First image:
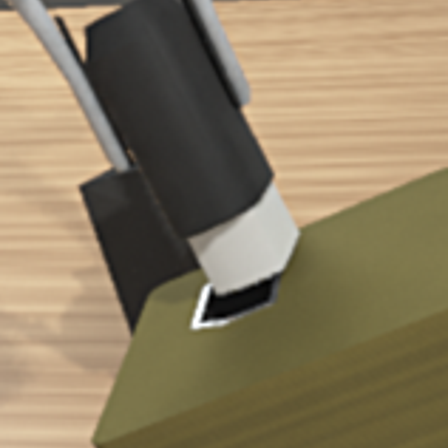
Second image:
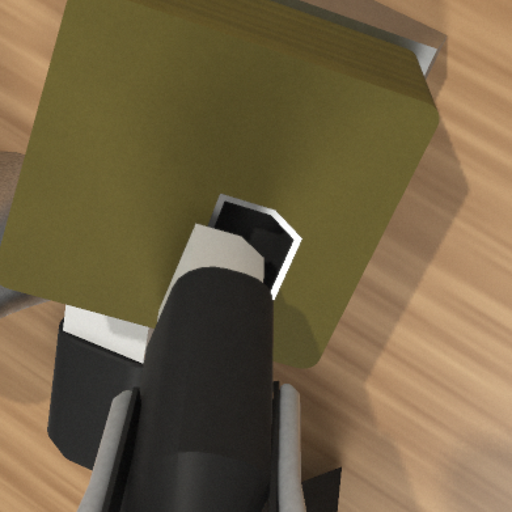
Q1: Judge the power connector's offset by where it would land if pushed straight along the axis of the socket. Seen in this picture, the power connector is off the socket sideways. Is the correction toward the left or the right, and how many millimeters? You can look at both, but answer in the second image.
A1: Toward the right, 5 mm
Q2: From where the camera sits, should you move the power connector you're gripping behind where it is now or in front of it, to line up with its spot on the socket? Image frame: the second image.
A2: In front
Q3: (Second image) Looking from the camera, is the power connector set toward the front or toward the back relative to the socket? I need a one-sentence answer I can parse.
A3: It is set toward the back.
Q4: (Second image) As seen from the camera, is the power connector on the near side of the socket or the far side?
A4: far
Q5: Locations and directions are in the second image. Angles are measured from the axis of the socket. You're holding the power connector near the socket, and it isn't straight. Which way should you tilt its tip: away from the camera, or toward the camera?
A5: away
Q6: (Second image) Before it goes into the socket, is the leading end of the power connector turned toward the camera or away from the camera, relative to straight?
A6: toward
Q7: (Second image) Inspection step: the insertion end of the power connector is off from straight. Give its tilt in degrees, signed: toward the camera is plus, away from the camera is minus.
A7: 7°
